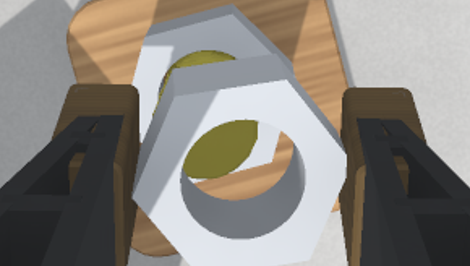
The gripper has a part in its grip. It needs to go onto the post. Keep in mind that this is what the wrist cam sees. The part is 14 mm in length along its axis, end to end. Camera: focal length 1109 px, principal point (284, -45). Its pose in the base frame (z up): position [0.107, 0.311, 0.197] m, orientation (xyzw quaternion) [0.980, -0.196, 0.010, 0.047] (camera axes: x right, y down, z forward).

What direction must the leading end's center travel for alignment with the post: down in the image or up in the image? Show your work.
Leading end at (236, 145), post at (204, 129)
Gap along the axis ≈ 2.7 mm
Pushed straight on, it lands at (236, 140)
Its miss has a component of 11.6 px down in the image
Scale that way ≈ 6.68 px/mm
Offset = 11.6 / 6.68 = 1.7 mm
Answer: Up
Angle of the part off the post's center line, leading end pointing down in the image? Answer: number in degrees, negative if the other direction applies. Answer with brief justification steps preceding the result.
Leading end at (236, 145)
10 mm back along its center line: (241, 170)
If it were straight, that would be at (235, 164)
The difference has a component of 6.1 px down in the image
At about 7.21 px/mm, that's 6.1 / 7.21 = 0.8 mm
Its tail end leans asin(0.8 / 10) = 5° that way, so its leading end points up in the image
Answer: -5
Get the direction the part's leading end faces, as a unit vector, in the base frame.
[-0.04, 0.11, -0.99]
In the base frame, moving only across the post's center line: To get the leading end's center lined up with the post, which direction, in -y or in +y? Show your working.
Move right ≈ -4.6 mm, along [0.92, -0.38, 0.00]
Move down in the image ≈ -1.7 mm, along [-0.38, -0.92, 0.00]
y: -4.6 × -0.38 + -1.7 × -0.92 = 3.3 mm
Answer: +y
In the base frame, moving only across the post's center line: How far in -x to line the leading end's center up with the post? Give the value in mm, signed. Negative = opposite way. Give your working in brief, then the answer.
Move right ≈ -4.6 mm, along [0.92, -0.38, 0.00]
Move down in the image ≈ -1.7 mm, along [-0.38, -0.92, 0.00]
x: -4.6 × 0.92 + -1.7 × -0.38 = -3.6 mm
Answer: 3.6
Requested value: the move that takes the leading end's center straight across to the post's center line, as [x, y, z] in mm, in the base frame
[-3.6, 3.4, 0.0]
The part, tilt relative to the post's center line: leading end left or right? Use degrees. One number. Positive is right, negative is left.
-4
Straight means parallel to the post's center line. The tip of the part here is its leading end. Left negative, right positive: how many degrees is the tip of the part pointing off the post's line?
-4°
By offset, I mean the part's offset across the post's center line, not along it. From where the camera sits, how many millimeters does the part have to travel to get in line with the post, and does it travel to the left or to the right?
4.6 mm, to the left
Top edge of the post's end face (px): (204, 80)
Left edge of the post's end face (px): (155, 129)
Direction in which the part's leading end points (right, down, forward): [-0.11, -0.17, 0.98]
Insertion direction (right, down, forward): [-0.04, -0.09, 1.00]
